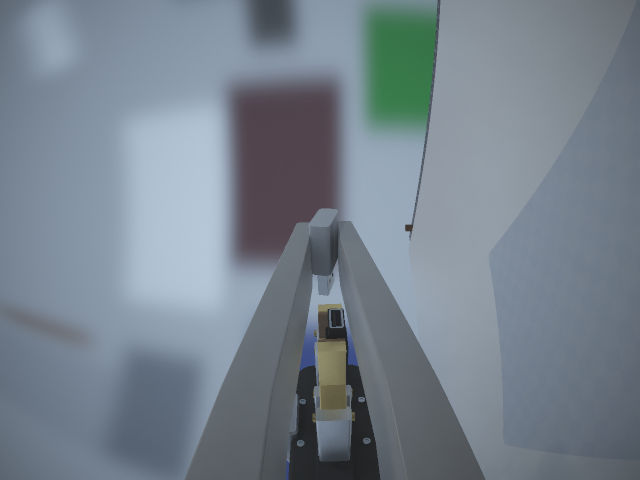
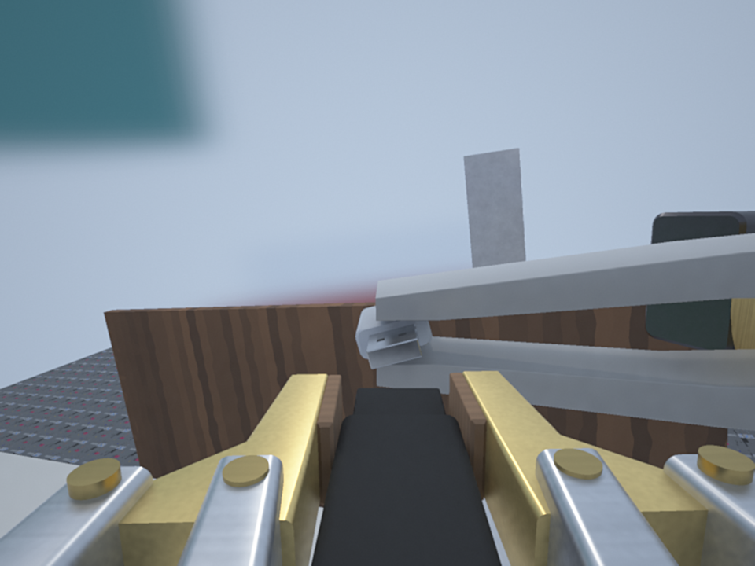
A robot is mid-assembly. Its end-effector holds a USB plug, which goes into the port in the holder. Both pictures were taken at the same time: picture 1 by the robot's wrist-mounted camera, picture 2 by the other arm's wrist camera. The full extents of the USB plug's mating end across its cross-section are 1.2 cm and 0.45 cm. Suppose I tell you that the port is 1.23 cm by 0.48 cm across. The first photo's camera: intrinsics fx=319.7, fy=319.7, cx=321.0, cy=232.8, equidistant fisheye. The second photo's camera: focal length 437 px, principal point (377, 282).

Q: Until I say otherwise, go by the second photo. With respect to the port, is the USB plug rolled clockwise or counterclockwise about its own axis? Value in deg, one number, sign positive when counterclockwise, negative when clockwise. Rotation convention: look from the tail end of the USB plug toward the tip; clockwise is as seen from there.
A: -15
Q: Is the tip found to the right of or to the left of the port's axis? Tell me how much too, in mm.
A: 0.5 mm left
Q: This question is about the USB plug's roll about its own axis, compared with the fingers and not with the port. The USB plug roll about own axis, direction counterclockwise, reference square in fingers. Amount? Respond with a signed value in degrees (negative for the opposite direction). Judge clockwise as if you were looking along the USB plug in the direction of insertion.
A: -15
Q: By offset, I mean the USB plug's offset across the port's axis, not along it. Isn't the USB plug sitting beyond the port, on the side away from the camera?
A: No
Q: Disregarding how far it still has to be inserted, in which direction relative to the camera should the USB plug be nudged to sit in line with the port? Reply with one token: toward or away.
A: away
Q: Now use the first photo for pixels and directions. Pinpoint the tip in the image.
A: (326, 287)
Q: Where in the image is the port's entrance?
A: (336, 318)
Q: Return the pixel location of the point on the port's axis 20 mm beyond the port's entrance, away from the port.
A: (335, 283)
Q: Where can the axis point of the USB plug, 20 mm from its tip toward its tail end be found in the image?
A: (325, 247)
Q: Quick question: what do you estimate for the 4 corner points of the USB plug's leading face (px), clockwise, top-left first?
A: (324, 279), (334, 280), (328, 296), (318, 295)
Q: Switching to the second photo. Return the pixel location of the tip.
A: (394, 354)
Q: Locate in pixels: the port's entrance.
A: (398, 406)
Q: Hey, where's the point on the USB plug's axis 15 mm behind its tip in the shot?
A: (393, 333)
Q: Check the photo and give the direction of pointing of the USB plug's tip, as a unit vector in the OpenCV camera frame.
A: [-0.03, 0.19, -0.98]
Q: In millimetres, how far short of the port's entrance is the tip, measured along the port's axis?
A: 17.4 mm
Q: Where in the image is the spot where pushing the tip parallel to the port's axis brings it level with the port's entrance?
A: (395, 386)
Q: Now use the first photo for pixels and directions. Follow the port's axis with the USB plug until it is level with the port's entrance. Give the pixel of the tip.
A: (327, 317)
